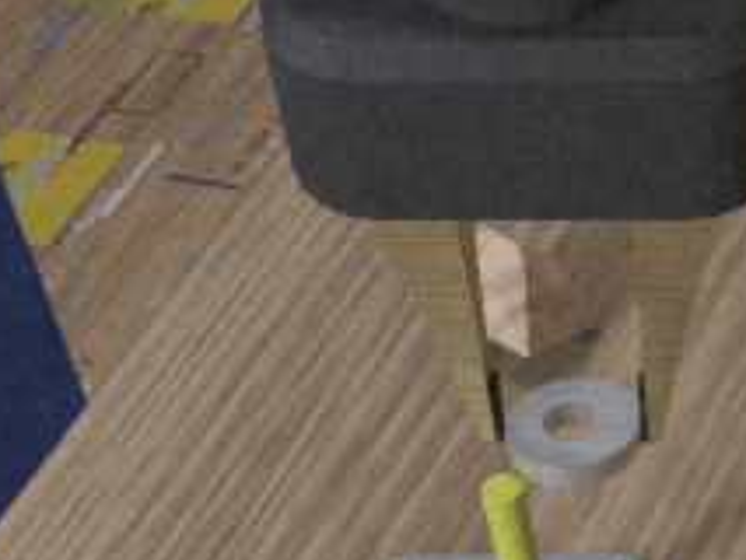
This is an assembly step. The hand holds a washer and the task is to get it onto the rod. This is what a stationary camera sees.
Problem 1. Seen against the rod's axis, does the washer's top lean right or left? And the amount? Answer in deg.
Right, 2 degrees
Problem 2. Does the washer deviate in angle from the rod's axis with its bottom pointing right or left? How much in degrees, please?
Left, 2 degrees
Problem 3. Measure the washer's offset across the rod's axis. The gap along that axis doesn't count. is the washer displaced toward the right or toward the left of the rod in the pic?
toward the right
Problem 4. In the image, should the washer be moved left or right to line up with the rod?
Left
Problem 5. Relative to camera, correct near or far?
Near
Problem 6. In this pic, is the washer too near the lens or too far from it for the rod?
Too far
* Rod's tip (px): (501, 488)
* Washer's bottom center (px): (576, 442)
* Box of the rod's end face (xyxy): [480, 473, 522, 503]
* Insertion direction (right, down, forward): [0.14, 0.70, 0.70]
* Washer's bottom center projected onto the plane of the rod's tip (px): (577, 447)
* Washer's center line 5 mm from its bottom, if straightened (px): (572, 425)
